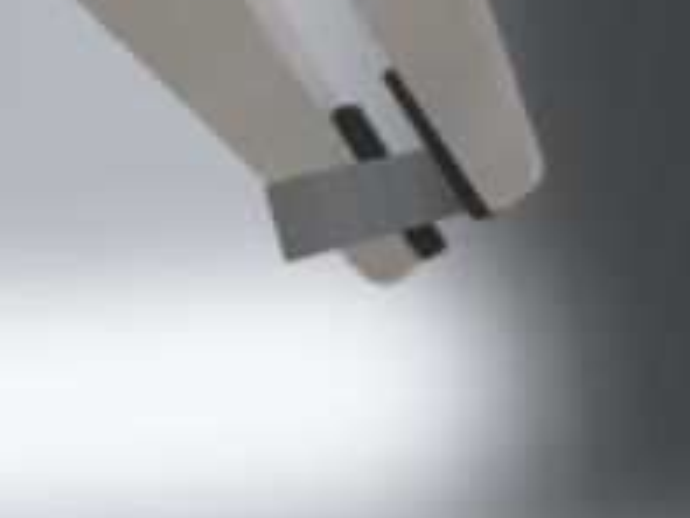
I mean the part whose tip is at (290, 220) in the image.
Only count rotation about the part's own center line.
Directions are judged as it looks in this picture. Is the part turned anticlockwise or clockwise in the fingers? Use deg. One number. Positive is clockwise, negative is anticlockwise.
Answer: 18
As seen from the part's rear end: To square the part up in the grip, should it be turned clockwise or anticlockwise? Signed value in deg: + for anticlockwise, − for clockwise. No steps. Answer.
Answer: -18
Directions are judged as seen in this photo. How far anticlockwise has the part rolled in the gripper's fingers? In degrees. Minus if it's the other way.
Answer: -18
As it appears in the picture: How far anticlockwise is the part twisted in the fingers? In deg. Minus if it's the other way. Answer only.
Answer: -18
